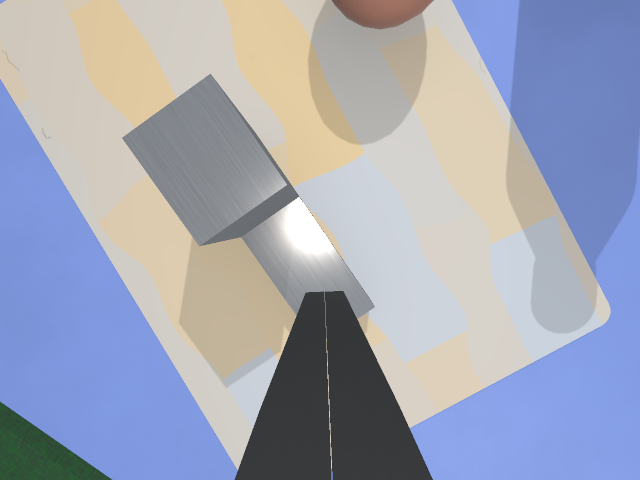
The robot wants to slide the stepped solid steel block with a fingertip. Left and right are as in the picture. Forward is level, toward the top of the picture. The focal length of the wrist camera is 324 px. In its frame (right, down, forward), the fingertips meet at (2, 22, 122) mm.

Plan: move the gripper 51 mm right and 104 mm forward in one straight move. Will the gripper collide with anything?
No

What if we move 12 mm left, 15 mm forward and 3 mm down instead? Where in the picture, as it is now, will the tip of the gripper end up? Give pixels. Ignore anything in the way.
(294, 259)

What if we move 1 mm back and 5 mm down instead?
(324, 297)
